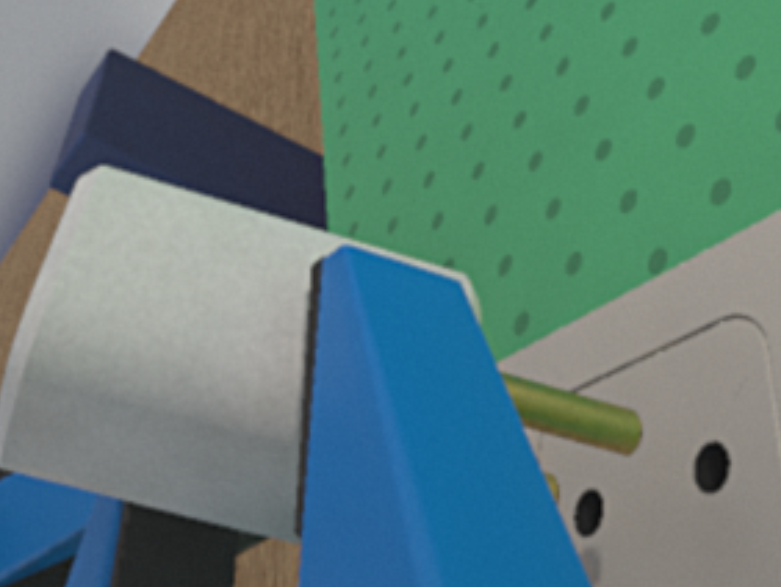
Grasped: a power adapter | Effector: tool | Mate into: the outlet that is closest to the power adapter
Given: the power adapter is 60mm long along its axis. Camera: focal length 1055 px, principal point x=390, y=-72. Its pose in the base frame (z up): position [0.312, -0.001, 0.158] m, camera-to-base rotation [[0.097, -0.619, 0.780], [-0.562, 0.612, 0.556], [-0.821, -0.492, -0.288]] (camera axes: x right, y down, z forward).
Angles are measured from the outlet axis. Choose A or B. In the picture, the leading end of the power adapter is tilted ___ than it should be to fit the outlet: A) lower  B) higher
B
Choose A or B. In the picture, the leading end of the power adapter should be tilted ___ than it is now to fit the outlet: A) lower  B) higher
A
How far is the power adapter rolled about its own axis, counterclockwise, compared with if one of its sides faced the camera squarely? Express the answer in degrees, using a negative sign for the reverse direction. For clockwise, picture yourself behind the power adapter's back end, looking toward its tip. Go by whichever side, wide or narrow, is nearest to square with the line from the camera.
25
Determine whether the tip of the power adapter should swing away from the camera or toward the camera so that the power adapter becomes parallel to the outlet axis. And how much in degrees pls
away, 12°
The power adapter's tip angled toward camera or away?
toward
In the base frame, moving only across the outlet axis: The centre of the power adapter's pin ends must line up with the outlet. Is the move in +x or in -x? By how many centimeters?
0.0 cm
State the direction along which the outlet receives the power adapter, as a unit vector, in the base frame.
[0.00, 0.00, -1.00]
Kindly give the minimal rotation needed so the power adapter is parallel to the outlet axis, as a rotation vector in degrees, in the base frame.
[15, 0, 0]
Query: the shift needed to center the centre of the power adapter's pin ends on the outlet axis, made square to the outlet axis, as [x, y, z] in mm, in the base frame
[0.1, 0.0, 0.0]
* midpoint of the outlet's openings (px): x=647, y=491
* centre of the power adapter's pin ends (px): x=591, y=467
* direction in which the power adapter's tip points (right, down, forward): [0.94, 0.32, 0.14]
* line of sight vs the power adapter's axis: 65°
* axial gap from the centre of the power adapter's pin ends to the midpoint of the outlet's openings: 0.8 cm
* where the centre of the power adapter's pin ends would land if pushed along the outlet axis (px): x=647, y=492
